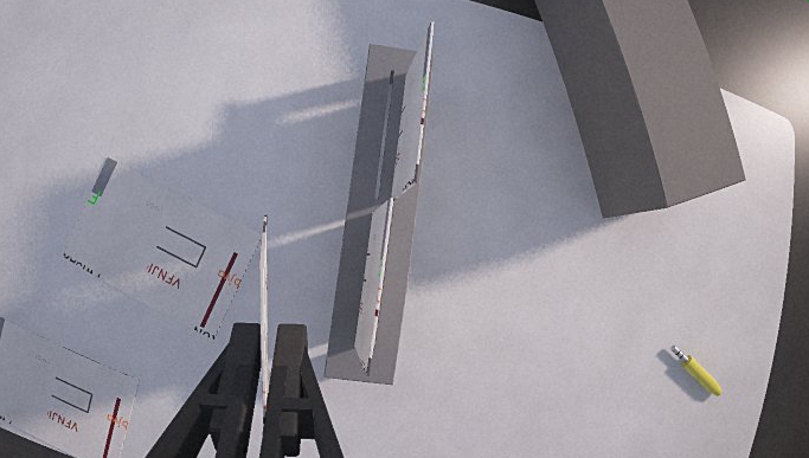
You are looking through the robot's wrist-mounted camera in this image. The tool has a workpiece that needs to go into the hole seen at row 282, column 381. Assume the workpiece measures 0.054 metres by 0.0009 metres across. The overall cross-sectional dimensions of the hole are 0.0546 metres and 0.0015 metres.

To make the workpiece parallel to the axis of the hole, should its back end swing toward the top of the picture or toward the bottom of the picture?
up
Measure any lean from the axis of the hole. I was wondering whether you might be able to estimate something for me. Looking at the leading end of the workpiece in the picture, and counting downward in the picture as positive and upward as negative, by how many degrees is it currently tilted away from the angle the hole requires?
-12°
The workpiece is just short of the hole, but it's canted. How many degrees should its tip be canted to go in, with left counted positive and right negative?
-5°
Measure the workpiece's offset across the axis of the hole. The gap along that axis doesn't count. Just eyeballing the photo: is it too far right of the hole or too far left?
It's too far left.
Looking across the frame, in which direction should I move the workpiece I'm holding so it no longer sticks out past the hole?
To the right.
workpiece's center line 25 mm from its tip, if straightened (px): (257, 290)
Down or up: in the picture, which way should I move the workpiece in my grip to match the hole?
up
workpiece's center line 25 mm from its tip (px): (265, 306)
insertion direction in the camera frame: [-0.05, 0.11, 0.99]
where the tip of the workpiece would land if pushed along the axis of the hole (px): (269, 284)
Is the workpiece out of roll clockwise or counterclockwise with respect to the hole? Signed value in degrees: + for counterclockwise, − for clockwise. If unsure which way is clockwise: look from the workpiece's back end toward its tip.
8
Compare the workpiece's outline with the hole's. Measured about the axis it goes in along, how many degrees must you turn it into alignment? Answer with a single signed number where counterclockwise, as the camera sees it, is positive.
-8 degrees
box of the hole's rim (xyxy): [370, 215, 392, 348]
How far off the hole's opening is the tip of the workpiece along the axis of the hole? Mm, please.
Hard to tell when looking along the axis: roughly 0 to 17 mm. A side view would settle it.
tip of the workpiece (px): (265, 286)
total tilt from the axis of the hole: 13°
